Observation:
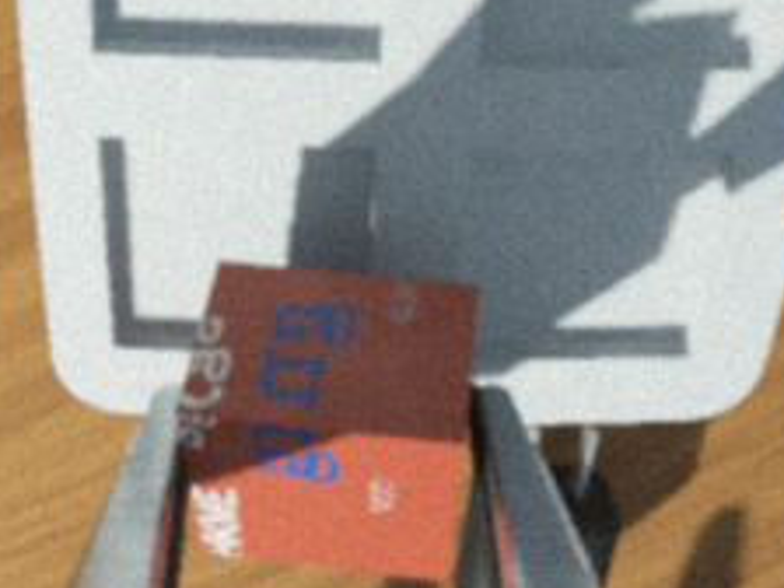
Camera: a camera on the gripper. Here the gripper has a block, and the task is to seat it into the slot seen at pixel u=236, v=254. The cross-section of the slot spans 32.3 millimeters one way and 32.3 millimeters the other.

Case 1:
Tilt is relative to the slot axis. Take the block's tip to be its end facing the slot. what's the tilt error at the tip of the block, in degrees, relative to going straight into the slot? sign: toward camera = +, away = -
+12°
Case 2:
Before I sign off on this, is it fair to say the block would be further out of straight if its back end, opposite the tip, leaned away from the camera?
Yes
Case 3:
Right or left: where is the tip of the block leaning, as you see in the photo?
right
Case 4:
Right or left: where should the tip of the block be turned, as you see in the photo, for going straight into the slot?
left
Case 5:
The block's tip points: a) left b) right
b
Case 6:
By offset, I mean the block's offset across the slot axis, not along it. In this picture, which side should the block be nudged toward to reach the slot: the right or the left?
It should be nudged toward the left.
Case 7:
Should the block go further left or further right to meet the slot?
left
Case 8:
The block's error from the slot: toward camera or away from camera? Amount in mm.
Away from camera, 9 mm.
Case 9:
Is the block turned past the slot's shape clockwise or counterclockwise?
counterclockwise
